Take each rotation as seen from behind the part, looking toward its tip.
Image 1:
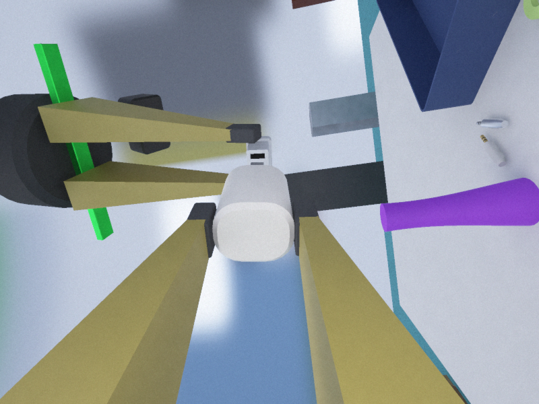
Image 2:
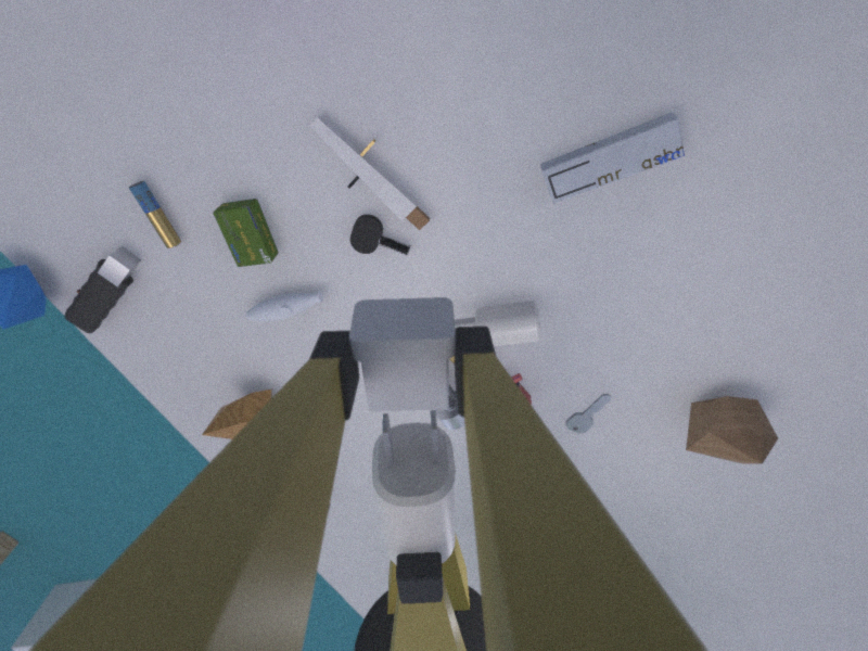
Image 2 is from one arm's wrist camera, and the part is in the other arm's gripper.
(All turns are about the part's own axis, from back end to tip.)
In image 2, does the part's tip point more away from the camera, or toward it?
toward
